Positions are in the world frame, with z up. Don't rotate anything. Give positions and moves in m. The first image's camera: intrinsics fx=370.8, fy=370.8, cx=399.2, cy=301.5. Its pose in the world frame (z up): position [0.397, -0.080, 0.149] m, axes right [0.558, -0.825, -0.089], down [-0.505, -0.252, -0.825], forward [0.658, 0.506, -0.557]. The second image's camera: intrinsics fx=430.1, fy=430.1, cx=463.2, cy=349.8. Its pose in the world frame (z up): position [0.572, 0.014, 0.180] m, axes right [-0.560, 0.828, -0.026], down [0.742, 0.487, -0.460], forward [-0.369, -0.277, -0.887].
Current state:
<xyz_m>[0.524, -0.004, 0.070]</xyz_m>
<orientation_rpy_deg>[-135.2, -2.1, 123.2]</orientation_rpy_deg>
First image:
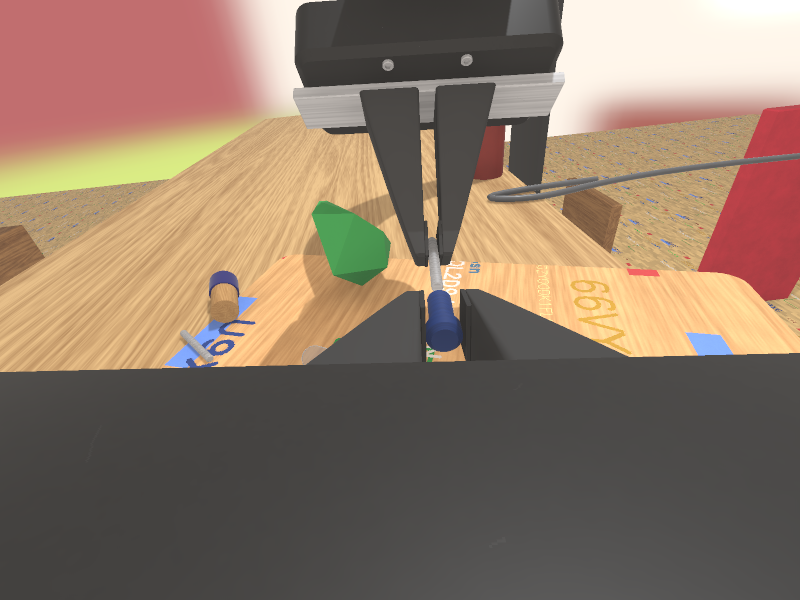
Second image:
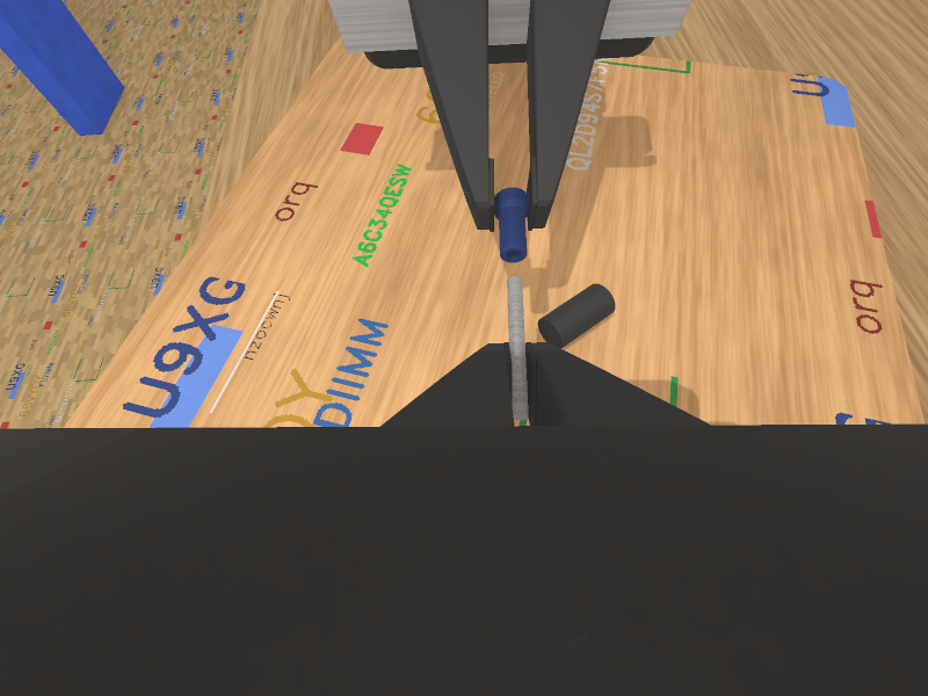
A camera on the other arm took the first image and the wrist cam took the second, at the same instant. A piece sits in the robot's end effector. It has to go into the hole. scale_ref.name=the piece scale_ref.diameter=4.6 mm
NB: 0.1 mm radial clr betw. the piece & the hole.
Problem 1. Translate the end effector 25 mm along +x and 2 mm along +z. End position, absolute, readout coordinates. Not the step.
[0.549, -0.004, 0.072]
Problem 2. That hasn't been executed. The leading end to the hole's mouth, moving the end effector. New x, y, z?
[0.517, -0.009, 0.070]
